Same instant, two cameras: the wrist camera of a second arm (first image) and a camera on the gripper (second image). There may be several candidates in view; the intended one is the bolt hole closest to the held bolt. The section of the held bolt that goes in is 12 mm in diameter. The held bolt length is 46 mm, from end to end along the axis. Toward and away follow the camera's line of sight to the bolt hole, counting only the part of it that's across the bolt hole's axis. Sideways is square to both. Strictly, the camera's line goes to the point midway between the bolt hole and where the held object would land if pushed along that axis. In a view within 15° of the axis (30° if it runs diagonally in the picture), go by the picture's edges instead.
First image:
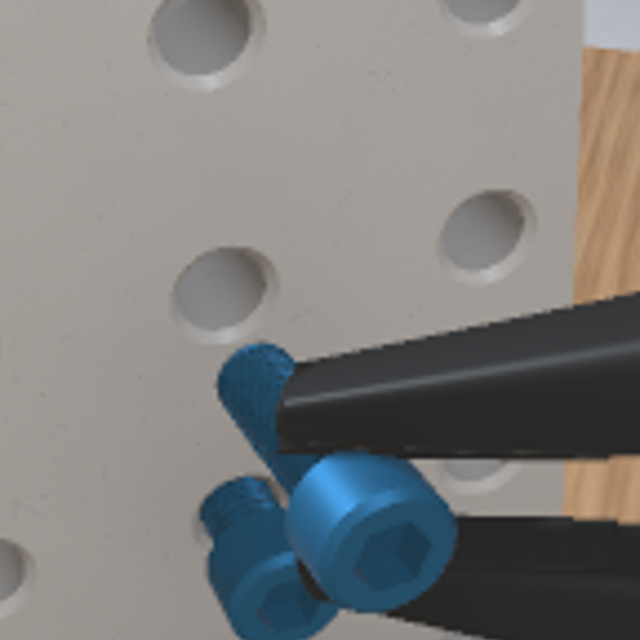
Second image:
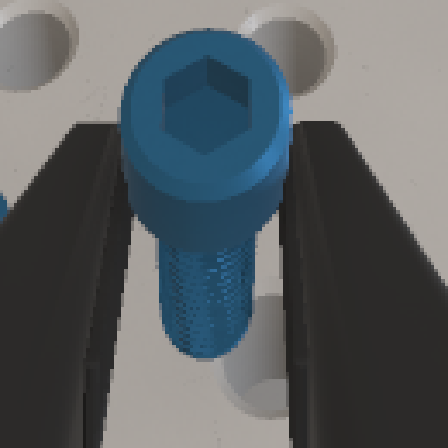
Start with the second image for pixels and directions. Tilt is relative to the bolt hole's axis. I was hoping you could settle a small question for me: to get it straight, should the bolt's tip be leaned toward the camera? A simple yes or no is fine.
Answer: Yes
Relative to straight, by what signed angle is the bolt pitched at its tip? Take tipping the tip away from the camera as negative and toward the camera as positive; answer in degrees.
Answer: -3°
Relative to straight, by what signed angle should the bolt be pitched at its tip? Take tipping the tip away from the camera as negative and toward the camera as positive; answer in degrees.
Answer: +3°
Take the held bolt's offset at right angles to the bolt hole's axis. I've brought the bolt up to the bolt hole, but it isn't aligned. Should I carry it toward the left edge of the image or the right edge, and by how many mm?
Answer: The right edge, 8.1 mm
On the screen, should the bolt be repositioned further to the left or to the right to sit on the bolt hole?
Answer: It should be repositioned further to the right.
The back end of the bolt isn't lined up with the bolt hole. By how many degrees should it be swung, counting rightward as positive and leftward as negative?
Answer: -2°
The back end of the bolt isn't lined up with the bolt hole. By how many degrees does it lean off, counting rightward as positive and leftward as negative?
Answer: +2°
